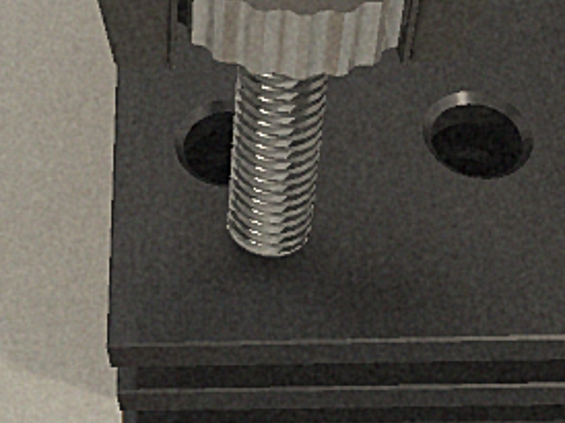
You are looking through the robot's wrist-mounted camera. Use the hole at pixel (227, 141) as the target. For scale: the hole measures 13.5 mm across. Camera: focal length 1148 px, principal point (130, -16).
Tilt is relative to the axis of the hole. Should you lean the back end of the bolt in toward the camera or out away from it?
toward
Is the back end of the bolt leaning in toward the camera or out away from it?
away
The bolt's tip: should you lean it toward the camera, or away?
away
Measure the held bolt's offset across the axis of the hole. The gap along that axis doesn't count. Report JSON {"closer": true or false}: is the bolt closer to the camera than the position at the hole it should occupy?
{"closer": true}
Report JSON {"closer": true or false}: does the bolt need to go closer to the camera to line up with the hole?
{"closer": false}
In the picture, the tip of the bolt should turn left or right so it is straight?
right
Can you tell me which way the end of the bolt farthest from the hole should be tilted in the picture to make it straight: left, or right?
Left
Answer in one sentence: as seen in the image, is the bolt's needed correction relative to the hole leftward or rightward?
Its needed correction is leftward.
